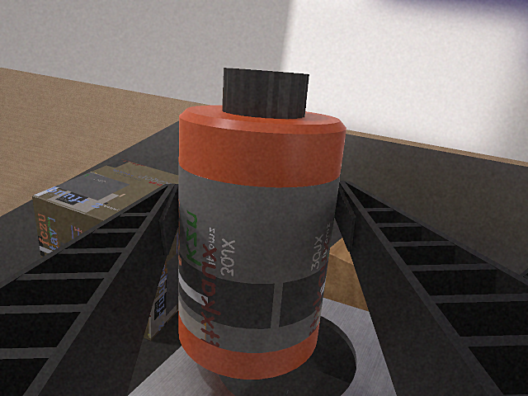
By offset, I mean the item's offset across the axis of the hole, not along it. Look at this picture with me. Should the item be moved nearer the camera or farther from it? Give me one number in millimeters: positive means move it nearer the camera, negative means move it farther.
+2.0 mm

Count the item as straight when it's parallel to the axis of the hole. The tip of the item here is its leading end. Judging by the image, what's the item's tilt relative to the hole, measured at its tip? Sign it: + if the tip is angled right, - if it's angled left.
-5.0°

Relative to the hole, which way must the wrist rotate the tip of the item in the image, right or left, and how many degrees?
Right, 5.0 degrees

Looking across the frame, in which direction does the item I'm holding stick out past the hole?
To the left.

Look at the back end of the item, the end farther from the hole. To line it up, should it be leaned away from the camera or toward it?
Toward it

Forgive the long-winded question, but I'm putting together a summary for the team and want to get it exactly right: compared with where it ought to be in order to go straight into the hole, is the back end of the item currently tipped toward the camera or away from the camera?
Away

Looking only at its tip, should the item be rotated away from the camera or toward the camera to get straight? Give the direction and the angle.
Away from the camera, 2.5°
